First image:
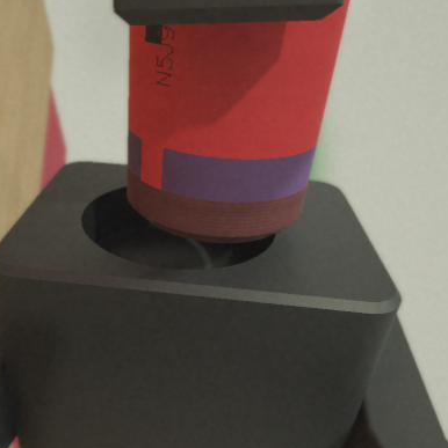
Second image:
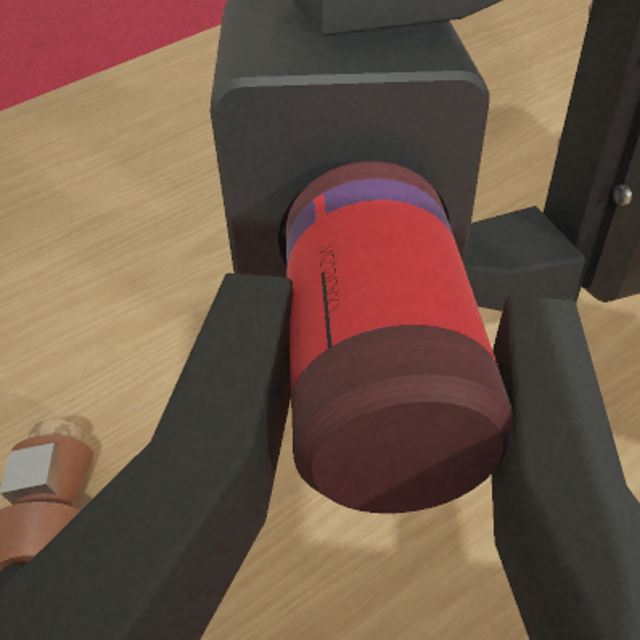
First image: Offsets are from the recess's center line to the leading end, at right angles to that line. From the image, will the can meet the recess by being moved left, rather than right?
Yes
